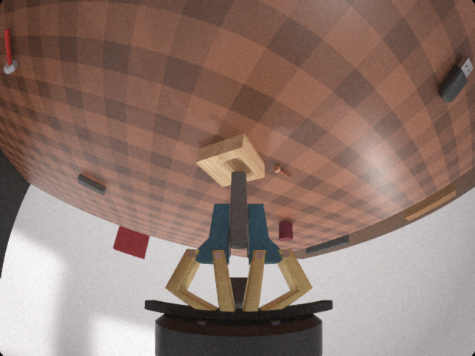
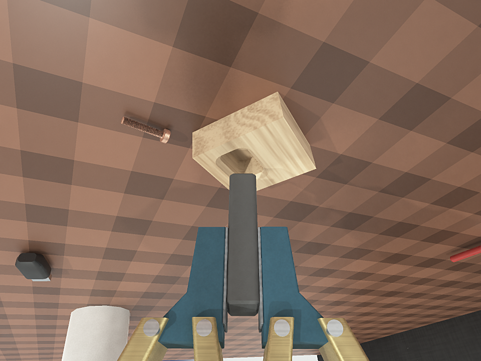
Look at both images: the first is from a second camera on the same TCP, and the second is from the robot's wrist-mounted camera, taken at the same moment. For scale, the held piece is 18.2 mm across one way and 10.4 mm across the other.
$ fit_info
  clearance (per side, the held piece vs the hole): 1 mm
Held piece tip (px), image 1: (238, 178)
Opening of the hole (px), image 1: (238, 169)
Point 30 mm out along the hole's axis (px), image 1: (234, 205)
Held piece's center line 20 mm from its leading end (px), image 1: (238, 203)
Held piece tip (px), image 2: (242, 185)
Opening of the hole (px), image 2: (242, 167)
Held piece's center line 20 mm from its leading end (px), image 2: (242, 229)
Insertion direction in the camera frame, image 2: [-0.09, -0.82, 0.57]
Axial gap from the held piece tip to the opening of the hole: 8.6 mm
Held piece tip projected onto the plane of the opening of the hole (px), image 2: (241, 168)
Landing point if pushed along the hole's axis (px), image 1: (239, 168)
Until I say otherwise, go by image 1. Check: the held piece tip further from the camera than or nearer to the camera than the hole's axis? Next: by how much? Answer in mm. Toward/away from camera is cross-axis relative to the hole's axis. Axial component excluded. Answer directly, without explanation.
0.5 mm nearer
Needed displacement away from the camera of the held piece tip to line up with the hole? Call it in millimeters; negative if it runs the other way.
0.5
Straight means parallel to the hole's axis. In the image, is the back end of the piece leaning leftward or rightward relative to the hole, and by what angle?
Rightward, 5°
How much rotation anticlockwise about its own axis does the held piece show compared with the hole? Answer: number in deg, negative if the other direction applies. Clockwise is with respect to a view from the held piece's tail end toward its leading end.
-29
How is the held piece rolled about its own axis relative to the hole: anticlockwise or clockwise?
Clockwise
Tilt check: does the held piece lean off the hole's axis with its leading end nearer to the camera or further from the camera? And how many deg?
1° further
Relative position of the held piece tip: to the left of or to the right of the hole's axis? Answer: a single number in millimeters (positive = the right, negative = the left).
0.8
